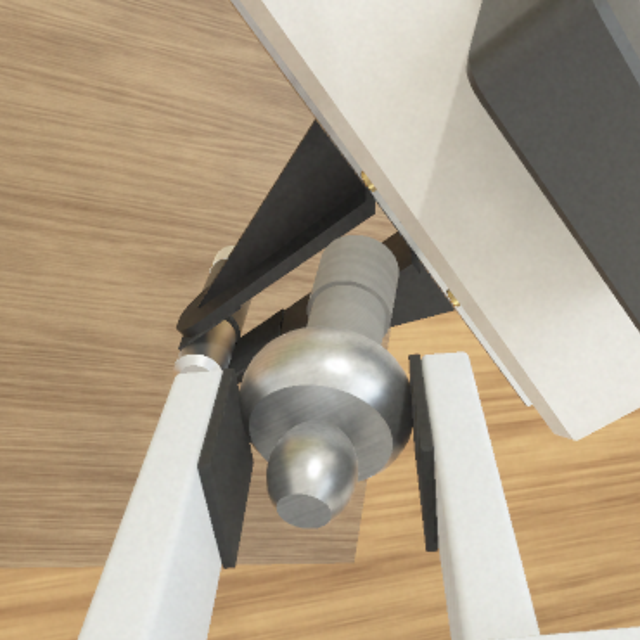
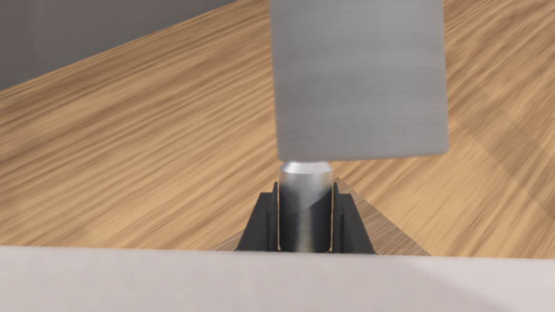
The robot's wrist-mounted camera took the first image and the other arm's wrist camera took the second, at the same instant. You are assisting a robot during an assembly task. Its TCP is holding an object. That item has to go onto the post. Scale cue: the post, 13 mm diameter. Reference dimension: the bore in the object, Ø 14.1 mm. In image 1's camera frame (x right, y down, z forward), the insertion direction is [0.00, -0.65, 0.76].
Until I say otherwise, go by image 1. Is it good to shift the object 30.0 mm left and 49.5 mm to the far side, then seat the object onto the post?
No. Tilt the object's back end 2° right and 9° to the near side, pivoting on its leading end. Then make that move, and push it straight on.
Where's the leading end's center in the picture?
(359,268)
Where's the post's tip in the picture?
(196,379)
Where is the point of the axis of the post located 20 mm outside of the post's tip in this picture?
(179,427)
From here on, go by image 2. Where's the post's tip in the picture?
(305,159)
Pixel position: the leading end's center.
(360,156)
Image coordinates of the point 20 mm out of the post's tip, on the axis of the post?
(306,75)
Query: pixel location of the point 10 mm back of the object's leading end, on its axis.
(355,60)
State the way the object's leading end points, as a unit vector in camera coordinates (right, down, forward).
[0.05, 1.00, 0.03]
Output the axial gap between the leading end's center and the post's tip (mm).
11.5 mm
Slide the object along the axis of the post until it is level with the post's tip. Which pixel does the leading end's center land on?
(356,260)
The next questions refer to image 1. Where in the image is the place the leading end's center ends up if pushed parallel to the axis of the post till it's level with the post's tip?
(362,245)
